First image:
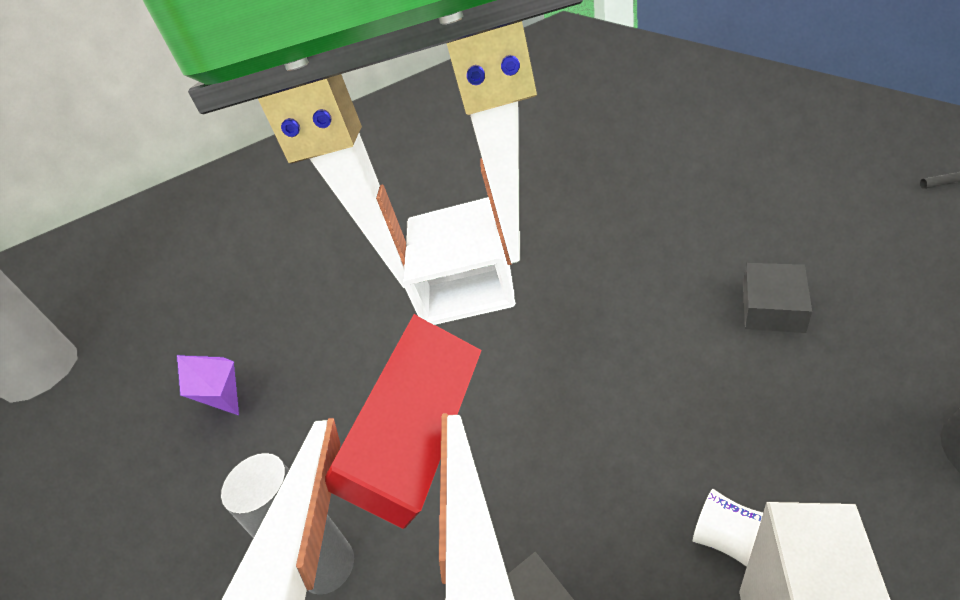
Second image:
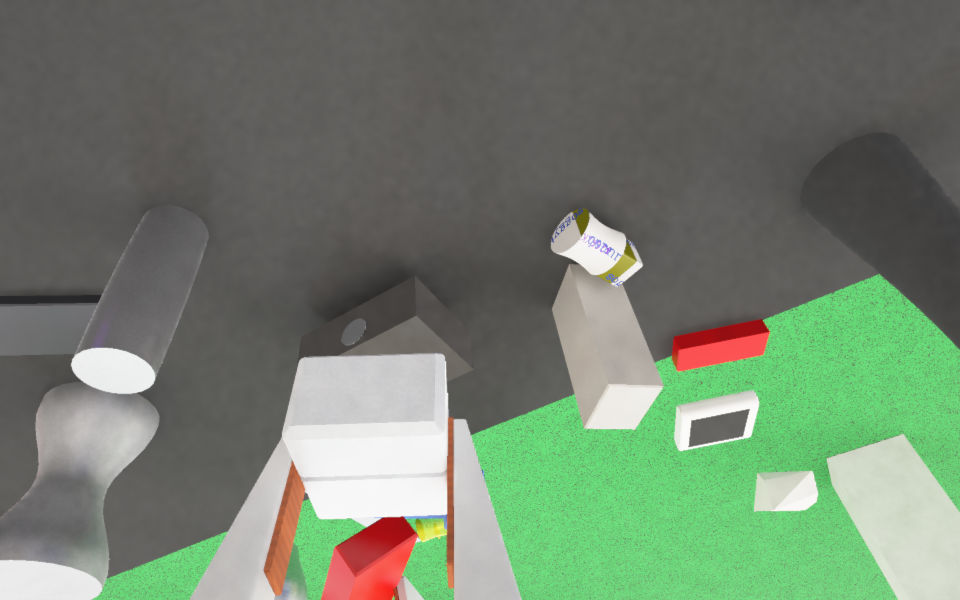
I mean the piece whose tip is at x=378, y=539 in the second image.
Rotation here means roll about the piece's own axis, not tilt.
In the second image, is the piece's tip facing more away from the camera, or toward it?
toward
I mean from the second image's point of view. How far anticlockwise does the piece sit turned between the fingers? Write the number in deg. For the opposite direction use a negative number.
26.8
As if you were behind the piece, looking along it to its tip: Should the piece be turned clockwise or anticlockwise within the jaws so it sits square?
anticlockwise
